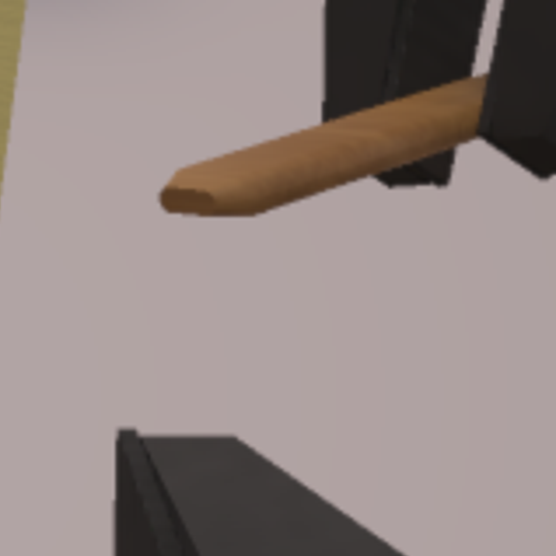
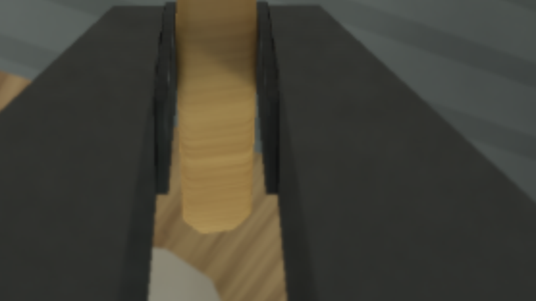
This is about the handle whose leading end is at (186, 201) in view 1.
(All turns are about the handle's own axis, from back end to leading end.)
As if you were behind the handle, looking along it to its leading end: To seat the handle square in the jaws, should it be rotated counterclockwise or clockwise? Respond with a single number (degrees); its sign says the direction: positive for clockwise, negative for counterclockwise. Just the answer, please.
+8
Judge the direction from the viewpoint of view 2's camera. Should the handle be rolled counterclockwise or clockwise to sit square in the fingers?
clockwise
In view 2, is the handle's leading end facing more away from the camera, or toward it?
away
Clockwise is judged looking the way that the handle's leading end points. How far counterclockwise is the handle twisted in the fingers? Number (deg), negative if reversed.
+8
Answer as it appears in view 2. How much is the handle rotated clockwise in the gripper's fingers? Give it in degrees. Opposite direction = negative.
-8
